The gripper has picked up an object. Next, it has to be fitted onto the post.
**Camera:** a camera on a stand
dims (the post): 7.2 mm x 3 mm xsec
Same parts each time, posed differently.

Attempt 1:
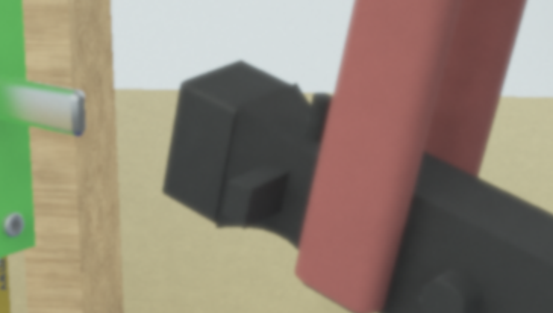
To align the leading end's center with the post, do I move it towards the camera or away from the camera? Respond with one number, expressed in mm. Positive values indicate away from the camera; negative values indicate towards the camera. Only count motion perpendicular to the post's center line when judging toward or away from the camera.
0.6
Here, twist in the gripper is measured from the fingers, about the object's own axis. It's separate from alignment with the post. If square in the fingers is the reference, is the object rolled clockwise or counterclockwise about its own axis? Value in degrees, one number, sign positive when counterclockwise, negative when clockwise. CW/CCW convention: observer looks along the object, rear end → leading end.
0
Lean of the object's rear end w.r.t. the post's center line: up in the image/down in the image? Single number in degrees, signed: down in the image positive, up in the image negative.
14
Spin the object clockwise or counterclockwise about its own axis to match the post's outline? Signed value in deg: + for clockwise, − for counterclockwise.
3
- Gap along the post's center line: 24.6 mm

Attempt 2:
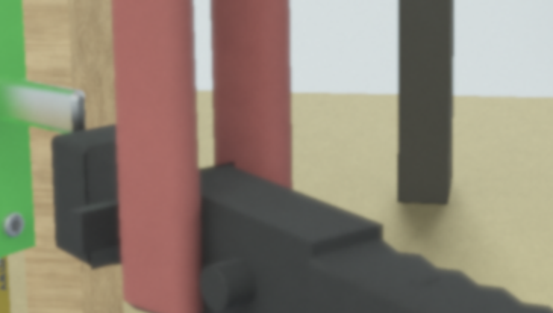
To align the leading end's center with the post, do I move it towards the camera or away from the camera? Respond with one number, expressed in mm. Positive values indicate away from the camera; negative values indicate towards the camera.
-3.6
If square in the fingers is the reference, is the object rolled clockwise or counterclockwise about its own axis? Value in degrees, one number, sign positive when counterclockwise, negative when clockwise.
1
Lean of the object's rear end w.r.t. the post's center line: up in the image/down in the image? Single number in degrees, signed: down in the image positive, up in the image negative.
6
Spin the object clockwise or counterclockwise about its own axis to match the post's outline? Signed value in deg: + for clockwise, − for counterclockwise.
0
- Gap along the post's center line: 1.7 mm

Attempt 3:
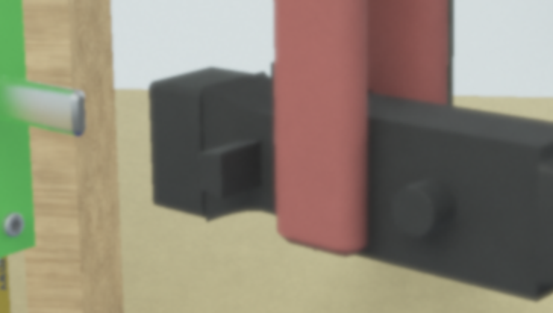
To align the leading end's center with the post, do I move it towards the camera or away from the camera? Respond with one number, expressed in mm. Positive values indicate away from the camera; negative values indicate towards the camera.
0.0
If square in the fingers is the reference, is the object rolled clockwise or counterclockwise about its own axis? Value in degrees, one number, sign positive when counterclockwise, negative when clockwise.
0
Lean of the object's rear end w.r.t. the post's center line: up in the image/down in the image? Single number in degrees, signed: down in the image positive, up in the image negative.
0
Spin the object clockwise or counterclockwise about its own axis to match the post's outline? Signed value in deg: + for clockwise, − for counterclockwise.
0
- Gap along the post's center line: 21.0 mm

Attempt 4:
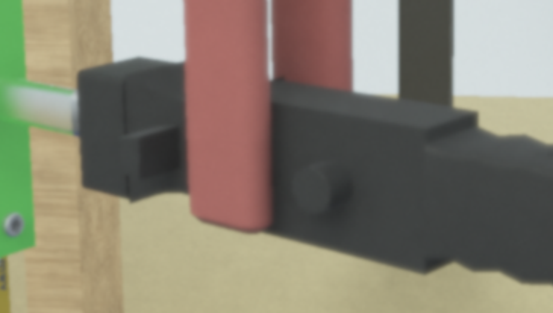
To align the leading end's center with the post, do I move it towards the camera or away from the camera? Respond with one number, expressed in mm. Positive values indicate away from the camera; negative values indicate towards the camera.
-0.1
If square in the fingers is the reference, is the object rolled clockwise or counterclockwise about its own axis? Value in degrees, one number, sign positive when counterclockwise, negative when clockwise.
0
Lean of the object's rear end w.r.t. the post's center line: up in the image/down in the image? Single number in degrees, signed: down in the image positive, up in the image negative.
0
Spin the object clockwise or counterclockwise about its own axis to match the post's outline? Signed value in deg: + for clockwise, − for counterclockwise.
0
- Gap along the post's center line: 6.4 mm

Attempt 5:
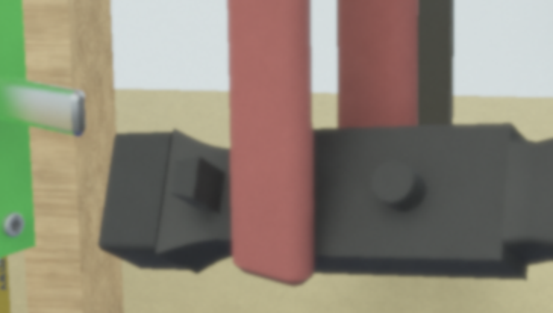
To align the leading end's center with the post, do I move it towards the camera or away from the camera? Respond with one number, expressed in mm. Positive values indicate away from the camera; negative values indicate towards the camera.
-6.1
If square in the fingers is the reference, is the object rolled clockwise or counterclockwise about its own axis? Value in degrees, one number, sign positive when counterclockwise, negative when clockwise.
-30
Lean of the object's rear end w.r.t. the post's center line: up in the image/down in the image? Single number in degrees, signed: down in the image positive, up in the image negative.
-12
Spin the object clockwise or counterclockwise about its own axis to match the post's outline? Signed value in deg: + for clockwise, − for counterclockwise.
-30
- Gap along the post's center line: 7.8 mm

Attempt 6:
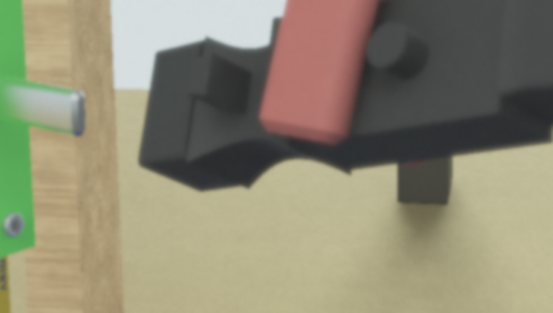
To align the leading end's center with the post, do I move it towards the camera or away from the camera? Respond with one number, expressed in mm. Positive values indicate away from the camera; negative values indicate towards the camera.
-4.1
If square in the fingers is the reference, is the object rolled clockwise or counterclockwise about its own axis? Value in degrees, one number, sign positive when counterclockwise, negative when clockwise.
-10
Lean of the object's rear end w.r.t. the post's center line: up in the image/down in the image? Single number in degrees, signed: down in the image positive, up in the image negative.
-15
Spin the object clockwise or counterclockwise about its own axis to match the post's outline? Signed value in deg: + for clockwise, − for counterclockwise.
-30
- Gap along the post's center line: 16.0 mm

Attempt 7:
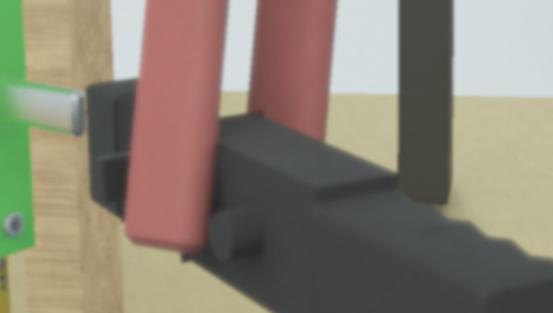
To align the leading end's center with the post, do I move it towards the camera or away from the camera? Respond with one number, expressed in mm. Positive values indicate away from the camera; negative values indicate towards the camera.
-0.7
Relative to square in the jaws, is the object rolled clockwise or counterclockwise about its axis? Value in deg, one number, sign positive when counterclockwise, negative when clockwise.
16
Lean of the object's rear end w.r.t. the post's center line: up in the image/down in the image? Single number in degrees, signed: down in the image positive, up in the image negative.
7
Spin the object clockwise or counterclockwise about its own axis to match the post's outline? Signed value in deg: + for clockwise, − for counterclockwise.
0
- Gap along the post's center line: 10.2 mm

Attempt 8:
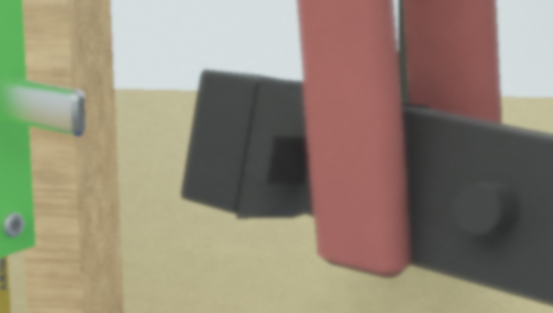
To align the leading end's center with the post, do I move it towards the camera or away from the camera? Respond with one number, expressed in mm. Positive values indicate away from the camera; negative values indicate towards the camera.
0.7
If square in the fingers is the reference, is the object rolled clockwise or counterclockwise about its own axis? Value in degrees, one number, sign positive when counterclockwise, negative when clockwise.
-18
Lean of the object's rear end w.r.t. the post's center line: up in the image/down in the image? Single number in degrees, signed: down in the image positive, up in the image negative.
2
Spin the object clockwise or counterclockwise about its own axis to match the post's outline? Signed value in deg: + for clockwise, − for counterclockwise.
-14
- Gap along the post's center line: 28.6 mm
